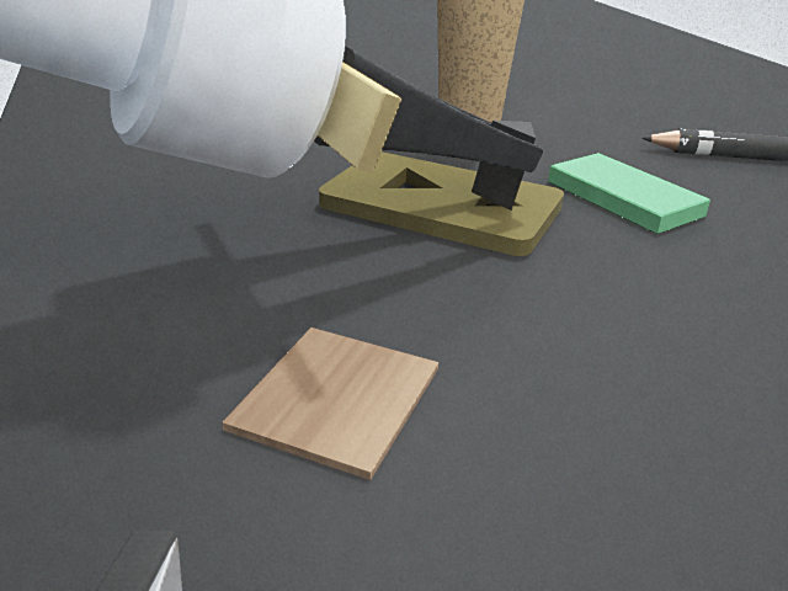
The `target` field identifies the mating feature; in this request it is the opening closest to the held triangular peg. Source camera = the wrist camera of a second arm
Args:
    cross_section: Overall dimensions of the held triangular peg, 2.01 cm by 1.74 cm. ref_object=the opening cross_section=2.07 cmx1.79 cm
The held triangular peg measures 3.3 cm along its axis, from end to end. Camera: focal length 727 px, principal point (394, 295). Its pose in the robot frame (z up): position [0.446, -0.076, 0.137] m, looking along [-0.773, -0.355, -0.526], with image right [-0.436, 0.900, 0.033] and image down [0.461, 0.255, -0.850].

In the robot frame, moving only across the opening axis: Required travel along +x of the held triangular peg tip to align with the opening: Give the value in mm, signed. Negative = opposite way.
0
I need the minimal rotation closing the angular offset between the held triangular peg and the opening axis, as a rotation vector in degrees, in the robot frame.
[9, 4, 0]
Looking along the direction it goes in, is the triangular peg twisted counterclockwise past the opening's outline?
No.
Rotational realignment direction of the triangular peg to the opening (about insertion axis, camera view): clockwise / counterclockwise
counterclockwise
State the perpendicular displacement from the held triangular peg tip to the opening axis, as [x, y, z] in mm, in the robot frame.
[-0.5, -1.0, 0.0]
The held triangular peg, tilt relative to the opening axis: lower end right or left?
left
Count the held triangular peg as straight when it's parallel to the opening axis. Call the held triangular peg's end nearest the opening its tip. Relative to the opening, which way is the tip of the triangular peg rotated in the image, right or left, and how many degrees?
Left, 10 degrees
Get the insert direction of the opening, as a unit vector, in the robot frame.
[0.00, 0.00, -1.00]
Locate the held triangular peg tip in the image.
(496, 198)
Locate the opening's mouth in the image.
(494, 199)
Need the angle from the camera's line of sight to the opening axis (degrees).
66
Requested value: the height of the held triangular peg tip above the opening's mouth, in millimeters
1
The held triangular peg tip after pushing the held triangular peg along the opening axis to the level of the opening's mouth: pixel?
(496, 200)
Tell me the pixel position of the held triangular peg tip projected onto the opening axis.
(495, 197)
